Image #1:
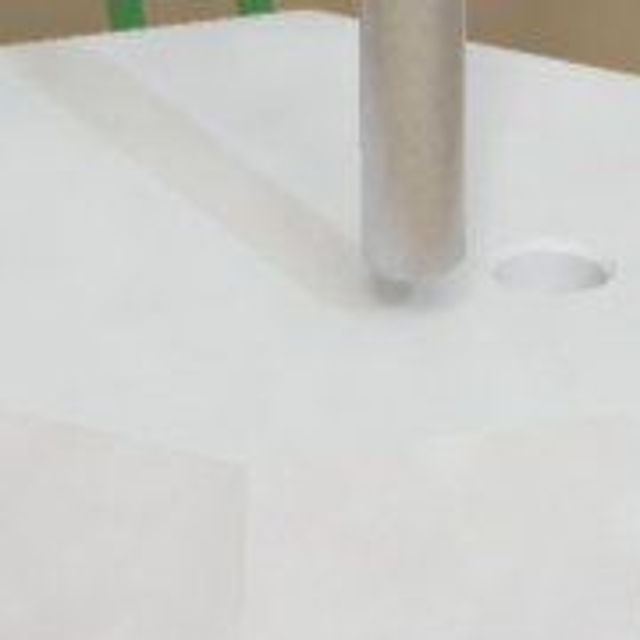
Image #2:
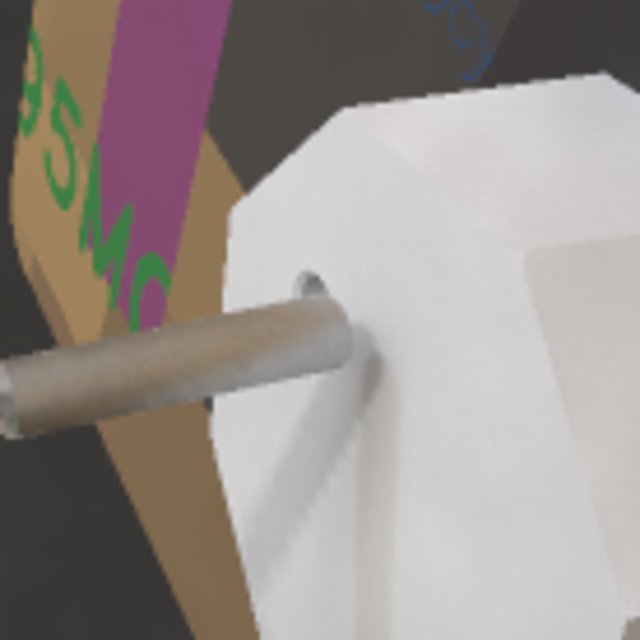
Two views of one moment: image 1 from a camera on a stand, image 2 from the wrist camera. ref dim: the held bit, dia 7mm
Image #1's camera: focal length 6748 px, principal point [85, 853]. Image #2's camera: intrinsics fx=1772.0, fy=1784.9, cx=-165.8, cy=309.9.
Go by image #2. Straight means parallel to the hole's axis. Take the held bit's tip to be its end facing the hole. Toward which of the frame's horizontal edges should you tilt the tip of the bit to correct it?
Toward the bottom edge
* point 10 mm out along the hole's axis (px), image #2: [218, 330]
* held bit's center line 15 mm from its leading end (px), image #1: [412, 54]
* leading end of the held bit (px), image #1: [413, 265]
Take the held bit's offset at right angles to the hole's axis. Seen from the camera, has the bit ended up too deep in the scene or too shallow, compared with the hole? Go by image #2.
Too shallow
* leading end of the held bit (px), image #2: [337, 329]
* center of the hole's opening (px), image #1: [550, 266]
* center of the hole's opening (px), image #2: [312, 315]
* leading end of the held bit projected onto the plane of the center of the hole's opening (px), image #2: [383, 322]
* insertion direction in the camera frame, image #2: [0.97, -0.14, 0.19]
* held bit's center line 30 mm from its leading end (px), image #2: [24, 396]
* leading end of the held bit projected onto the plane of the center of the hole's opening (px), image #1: [411, 327]
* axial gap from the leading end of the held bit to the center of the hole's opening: 4.6 mm
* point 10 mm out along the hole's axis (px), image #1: [556, 131]
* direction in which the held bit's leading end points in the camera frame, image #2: [0.96, -0.19, 0.19]
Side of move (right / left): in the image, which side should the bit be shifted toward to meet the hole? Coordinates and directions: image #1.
Right
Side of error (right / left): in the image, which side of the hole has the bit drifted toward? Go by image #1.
Left
